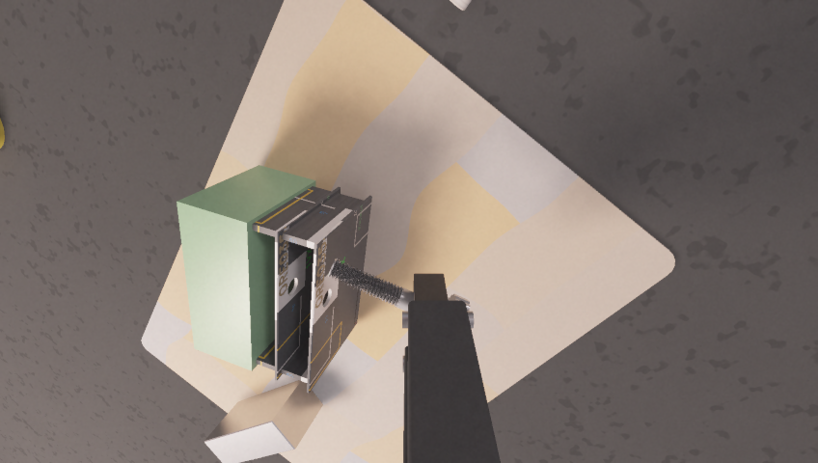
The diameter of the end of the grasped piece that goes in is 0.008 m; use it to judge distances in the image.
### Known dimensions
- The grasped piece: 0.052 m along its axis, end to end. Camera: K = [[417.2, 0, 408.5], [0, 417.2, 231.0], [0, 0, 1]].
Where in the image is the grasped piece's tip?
[331, 267]

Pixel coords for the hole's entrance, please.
[327, 298]

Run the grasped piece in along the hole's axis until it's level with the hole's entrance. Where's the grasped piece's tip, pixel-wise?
[303, 258]

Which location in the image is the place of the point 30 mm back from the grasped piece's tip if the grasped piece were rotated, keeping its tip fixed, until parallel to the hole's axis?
[407, 291]

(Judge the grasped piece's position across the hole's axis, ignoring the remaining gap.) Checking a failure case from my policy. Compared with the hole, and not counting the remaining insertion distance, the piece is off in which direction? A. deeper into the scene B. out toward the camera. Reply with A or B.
B

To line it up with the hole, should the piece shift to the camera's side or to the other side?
the other side

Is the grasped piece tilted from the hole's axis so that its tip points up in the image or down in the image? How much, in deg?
Up, 5°

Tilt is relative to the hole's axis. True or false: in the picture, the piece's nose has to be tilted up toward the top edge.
False

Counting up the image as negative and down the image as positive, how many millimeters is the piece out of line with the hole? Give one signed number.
-12.4 mm

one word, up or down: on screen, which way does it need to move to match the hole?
down

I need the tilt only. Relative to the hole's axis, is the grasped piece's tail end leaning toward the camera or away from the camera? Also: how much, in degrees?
Away, 18°

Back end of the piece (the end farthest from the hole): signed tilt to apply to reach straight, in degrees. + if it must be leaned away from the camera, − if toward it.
-18°
